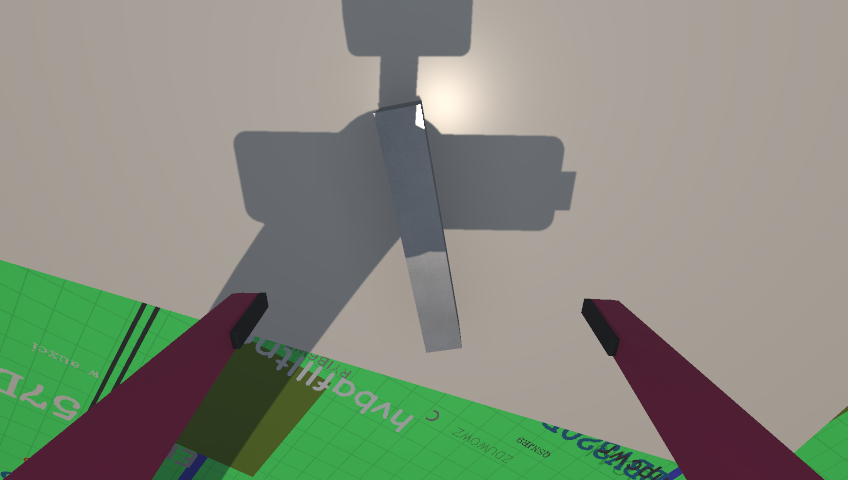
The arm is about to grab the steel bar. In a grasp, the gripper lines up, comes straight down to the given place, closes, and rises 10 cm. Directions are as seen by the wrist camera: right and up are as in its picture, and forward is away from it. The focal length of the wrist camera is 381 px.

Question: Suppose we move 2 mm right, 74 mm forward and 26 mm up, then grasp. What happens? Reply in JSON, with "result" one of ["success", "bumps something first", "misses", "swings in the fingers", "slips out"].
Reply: {"result": "success"}

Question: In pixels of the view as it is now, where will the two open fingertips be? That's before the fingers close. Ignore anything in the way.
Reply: [334, 224] and [524, 227]
